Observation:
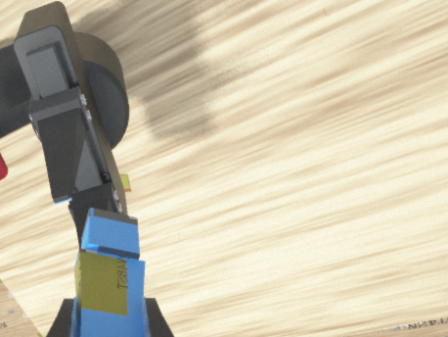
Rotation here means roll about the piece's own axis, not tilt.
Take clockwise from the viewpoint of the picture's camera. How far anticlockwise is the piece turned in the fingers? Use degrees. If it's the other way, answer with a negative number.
-14
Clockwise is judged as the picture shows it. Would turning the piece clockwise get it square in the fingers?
No
